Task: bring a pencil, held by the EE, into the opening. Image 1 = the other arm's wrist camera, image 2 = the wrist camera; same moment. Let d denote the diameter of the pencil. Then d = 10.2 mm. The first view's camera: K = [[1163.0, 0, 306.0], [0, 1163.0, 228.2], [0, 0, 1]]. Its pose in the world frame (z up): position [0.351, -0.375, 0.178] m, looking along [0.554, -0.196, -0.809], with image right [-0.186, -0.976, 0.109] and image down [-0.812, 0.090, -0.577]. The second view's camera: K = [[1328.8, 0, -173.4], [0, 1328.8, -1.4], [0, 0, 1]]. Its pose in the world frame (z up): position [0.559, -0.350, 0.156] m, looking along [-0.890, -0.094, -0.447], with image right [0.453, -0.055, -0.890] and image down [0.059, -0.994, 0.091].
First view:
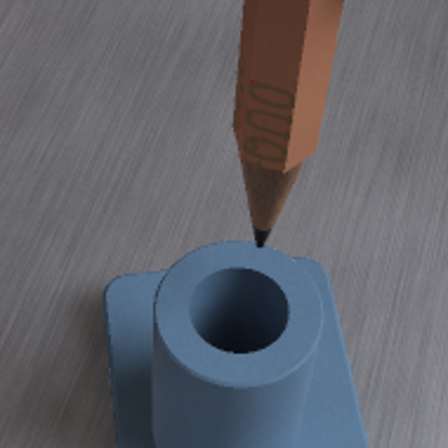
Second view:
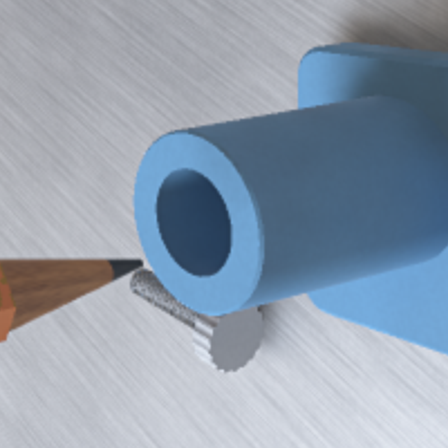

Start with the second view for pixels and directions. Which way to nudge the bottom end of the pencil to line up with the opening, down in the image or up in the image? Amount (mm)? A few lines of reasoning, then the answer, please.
Leading end at x=140, y=262, opening at x=192, y=222
Gap along the axis ≈ 10.9 mm
Pushed straight in, it lands at x=209, y=247
Its miss has a component of 27.8 px down in the image
Scale that way ≈ 8.21 px/mm
Offset = 27.8 / 8.21 = 3.4 mm
=> Up, 3.4 mm
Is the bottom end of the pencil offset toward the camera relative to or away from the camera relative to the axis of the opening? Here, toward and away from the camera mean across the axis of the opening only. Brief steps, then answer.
The second view: leading end at x=140, y=262, opening at x=192, y=222
The first view: leading end at x=259, y=244, opening at x=239, y=309
Let g be the gap along the axis, d the offset away from the second view's camera, and s the offset downward in the second view
s ≈ 3.4 mm
In the second view it looks 7.2 mm out along the axis: 0.77 g + 0.64 d - 0.01 s = 7.2
In the first view it looks 8.7 mm out along the axis: 0.52 g - 0.69 d + 0.49 s = 8.7
Solving: g = 11.0 mm, d = -1.9 mm
=> Toward
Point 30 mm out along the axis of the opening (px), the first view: x=255, y=174
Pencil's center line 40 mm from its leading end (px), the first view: x=289, y=25
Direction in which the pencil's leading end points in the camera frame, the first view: [-0.11, 0.58, 0.81]
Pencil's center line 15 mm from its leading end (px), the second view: x=38, y=286
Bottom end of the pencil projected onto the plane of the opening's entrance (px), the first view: x=253, y=289
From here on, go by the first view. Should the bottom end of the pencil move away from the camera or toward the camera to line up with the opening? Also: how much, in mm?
Toward, 3.5 mm
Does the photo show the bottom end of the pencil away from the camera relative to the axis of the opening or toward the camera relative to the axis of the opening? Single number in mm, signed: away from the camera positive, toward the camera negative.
3.5
